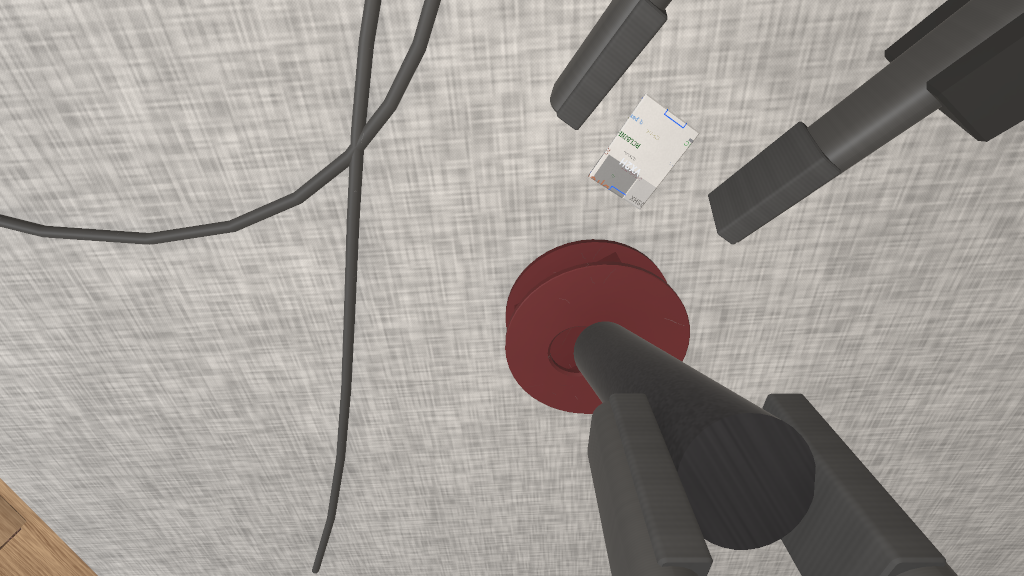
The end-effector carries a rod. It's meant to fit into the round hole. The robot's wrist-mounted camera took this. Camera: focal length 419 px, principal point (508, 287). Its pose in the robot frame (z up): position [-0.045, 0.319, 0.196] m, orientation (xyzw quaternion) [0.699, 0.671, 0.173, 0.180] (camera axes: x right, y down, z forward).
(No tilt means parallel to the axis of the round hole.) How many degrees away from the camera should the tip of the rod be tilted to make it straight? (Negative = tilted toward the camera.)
-23°
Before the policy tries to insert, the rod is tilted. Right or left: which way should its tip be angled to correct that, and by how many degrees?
Right, 9 degrees
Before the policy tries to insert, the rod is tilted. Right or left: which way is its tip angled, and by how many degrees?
Left, 9 degrees
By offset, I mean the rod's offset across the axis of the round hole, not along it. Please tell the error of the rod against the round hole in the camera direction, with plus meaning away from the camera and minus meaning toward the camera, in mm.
-8 mm
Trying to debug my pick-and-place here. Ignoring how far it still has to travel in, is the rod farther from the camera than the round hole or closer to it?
Closer
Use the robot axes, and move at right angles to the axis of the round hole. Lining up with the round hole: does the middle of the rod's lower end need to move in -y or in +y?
-y
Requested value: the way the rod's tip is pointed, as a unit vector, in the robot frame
[0.41, -0.05, -0.91]
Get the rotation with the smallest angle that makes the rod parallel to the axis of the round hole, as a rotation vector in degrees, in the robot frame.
[3, 24, 0]
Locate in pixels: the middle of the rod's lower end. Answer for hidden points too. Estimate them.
(604, 352)
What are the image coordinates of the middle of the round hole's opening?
(579, 352)
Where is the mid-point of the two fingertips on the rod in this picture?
(695, 431)
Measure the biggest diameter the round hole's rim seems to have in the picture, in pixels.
58 px
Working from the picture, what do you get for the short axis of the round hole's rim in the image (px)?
46 px
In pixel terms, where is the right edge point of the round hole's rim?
(607, 345)
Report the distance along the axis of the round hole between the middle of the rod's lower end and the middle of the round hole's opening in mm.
14 mm
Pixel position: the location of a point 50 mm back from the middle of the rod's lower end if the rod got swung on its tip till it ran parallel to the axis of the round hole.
(633, 441)
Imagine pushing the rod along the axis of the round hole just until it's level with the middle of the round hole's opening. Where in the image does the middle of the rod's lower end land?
(598, 333)
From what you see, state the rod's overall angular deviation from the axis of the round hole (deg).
24°
